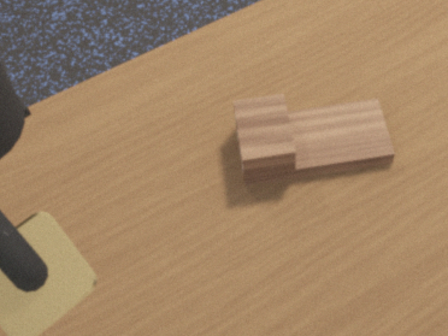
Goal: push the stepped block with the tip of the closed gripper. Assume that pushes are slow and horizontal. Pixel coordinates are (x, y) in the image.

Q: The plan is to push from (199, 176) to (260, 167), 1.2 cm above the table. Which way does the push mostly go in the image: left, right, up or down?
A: right

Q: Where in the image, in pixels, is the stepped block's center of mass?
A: (294, 138)

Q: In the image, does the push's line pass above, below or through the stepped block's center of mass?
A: Below it

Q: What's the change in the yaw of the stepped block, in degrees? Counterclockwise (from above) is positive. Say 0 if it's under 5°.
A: 14
